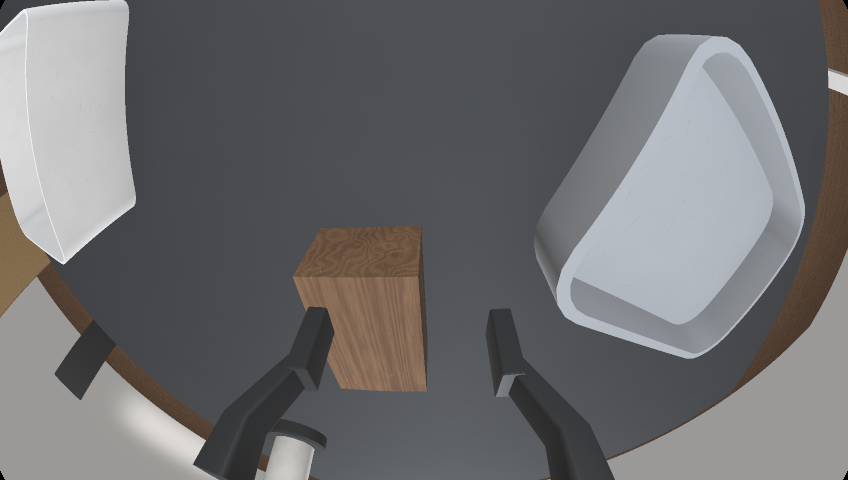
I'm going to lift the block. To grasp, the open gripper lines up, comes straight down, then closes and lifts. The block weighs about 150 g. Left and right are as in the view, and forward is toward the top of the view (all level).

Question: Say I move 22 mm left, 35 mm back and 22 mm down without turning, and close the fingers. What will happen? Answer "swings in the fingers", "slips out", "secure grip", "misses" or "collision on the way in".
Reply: secure grip
